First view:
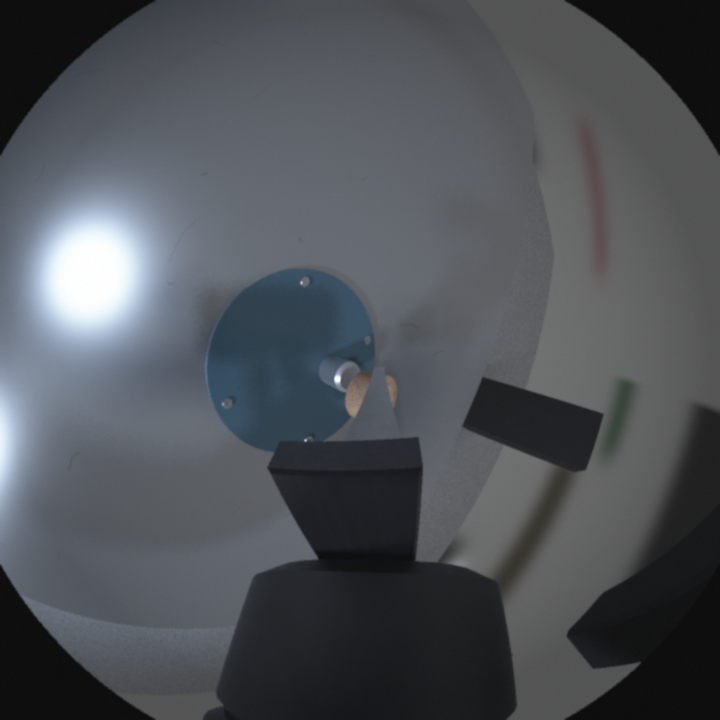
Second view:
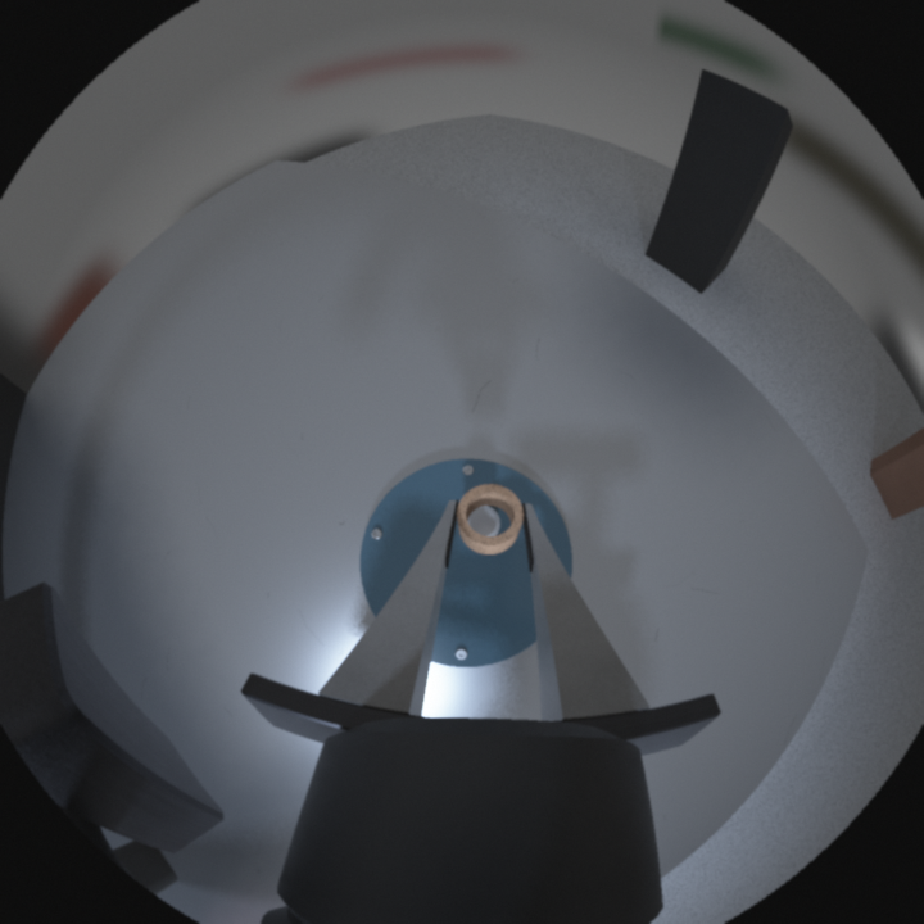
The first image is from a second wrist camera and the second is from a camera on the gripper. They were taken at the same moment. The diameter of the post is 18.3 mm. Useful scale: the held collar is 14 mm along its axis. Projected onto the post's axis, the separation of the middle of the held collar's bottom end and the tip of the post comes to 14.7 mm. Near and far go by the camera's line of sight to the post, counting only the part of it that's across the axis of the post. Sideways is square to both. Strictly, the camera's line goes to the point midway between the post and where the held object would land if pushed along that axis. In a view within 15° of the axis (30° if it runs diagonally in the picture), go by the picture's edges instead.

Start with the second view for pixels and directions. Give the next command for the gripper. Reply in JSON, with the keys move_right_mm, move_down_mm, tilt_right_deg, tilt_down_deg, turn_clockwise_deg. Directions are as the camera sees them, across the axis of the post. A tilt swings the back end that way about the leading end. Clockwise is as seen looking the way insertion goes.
{"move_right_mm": -3.2, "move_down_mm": -4.4, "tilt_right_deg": 0, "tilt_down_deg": 9, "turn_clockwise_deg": 0}
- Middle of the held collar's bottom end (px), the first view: (361, 394)
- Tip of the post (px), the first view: (350, 377)
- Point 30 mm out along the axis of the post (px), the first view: (387, 394)
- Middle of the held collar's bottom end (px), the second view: (489, 525)
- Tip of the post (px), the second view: (481, 522)
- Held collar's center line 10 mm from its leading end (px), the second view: (489, 517)
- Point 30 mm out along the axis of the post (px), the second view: (481, 507)
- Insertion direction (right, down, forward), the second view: [0.05, 0.37, 0.93]
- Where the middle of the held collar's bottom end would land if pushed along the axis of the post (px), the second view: (488, 531)
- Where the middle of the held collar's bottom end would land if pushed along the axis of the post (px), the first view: (345, 386)
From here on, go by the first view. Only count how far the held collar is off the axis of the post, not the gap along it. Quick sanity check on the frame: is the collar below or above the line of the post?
Below
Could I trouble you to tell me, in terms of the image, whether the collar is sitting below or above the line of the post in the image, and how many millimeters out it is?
Below, 5.4 mm
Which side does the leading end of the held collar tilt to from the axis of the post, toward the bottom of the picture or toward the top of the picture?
Down
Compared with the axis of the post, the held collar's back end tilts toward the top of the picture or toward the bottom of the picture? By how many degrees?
6° up
